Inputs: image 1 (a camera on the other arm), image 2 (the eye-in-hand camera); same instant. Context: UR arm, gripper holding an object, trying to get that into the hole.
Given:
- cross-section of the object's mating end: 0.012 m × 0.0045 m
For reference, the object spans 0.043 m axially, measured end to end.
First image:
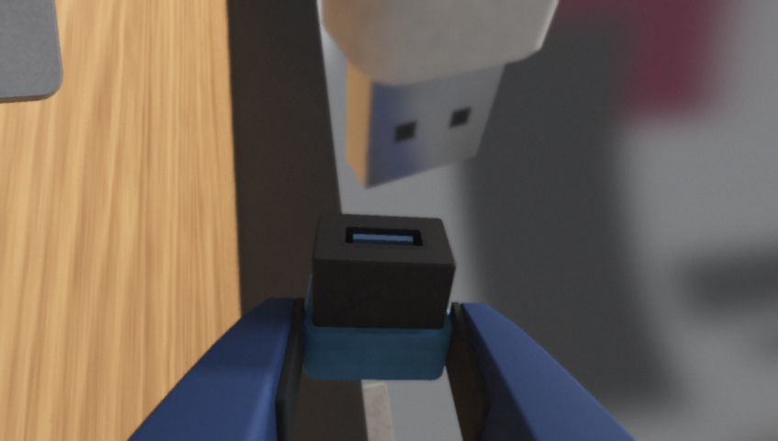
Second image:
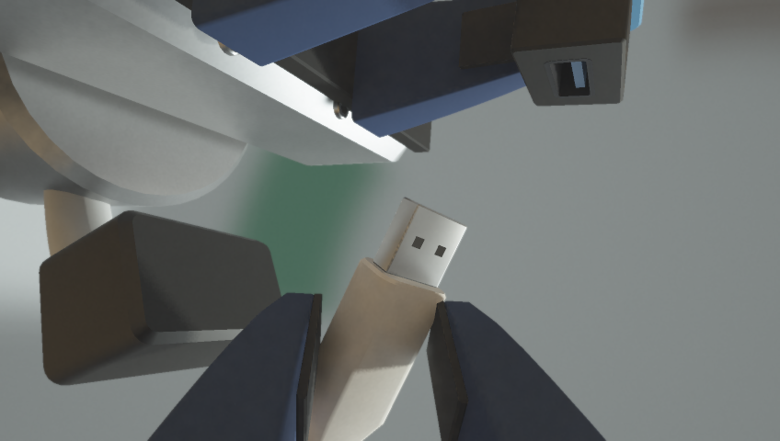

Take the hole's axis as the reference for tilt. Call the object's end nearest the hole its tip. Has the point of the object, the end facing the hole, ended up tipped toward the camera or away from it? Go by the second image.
Toward the camera
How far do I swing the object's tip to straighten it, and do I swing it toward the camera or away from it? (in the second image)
4°, away from the camera
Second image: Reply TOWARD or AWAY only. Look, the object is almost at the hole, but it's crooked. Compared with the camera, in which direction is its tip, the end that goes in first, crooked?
TOWARD
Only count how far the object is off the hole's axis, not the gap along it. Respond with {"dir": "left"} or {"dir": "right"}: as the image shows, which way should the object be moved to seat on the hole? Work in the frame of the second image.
{"dir": "right"}
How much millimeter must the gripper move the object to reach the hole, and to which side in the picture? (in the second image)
18.1 mm to the right
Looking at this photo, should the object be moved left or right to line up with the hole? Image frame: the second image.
It should be moved right.
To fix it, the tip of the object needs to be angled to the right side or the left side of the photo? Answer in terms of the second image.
It needs to be angled to the left side.
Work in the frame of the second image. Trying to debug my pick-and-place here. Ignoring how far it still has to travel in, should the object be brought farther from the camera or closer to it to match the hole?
Closer
